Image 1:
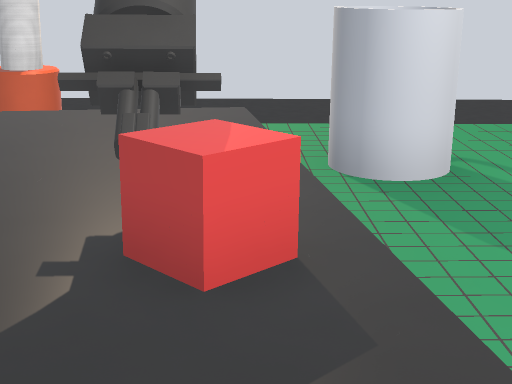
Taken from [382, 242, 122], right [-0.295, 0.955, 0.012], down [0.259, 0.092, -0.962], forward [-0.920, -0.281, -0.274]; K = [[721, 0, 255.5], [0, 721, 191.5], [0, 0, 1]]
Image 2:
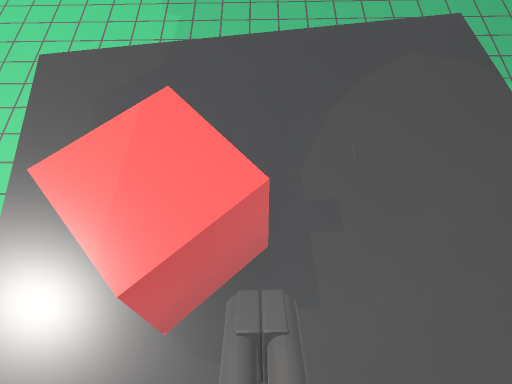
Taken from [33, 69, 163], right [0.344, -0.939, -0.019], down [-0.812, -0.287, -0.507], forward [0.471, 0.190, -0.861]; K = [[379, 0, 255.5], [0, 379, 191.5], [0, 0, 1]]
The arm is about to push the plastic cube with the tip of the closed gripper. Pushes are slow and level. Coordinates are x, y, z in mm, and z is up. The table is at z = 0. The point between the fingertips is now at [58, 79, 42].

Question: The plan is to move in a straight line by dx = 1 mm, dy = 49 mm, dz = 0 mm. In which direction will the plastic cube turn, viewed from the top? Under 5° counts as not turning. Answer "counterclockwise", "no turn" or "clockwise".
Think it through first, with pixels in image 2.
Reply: The push goes from [261, 315] to [125, 261].
In image 2, it goes mostly left.
The center of mass is at [165, 213]. Projected to the push's height, it's at [158, 198].
The push's line passes below the center of mass.
Pushing left, below the center of mass, turns it clockwise.
Answer: clockwise

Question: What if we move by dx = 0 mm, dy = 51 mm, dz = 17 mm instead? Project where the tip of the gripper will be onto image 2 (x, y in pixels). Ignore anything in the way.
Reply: [101, 242]

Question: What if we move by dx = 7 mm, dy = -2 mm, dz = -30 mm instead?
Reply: [272, 316]

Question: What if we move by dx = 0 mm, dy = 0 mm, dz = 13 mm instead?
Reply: [261, 304]

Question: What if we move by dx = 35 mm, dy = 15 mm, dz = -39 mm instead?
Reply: [256, 248]

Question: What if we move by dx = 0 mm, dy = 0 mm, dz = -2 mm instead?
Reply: [260, 315]

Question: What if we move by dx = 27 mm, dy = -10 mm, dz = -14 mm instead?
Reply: [311, 262]
